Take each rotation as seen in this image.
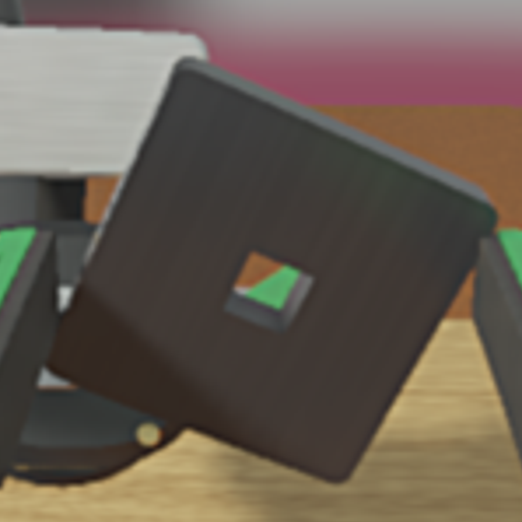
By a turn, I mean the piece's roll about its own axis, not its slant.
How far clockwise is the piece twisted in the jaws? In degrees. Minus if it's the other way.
26

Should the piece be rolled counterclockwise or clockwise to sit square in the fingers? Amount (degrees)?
26 degrees counterclockwise
